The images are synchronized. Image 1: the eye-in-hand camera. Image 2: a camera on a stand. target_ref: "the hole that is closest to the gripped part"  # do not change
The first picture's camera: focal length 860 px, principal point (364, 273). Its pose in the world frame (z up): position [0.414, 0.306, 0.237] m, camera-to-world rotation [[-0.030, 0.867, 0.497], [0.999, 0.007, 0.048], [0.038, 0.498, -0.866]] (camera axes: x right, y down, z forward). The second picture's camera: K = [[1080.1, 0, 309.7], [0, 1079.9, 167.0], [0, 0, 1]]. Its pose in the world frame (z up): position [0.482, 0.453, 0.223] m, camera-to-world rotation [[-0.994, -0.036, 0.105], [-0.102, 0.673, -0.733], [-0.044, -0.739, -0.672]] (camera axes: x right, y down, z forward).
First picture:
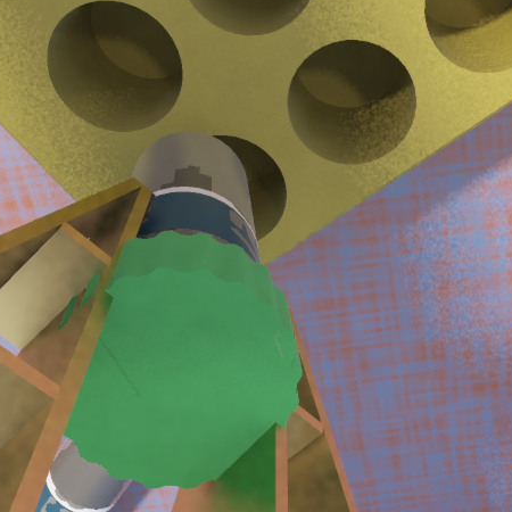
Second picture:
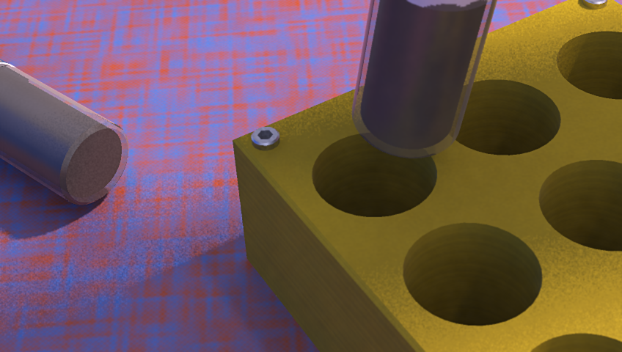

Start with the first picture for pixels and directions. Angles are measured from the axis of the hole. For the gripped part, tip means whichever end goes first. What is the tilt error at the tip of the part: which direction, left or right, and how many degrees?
Left, 4°
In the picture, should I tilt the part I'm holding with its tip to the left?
No
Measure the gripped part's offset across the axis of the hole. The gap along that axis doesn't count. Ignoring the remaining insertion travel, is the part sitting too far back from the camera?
No.
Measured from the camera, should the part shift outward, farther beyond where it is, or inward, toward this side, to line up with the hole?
Outward
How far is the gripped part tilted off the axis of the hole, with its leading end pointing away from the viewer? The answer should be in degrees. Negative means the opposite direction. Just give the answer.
10
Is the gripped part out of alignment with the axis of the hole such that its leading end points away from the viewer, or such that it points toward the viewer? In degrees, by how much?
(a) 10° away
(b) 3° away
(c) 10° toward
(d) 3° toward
a
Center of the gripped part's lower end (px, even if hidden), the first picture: (190, 186)
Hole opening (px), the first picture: (225, 193)
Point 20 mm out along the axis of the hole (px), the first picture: (214, 236)
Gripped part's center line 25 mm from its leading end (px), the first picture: (187, 225)
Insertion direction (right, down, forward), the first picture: [-0.04, -0.50, 0.87]
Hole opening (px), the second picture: (374, 173)
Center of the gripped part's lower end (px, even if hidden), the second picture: (405, 119)
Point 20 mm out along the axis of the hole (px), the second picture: (373, 99)
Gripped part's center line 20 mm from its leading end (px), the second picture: (421, 50)
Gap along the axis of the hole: 10.3 mm
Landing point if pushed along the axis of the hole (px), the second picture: (404, 156)
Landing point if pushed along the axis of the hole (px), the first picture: (197, 166)
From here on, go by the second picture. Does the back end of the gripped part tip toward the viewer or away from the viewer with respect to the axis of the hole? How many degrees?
8° toward
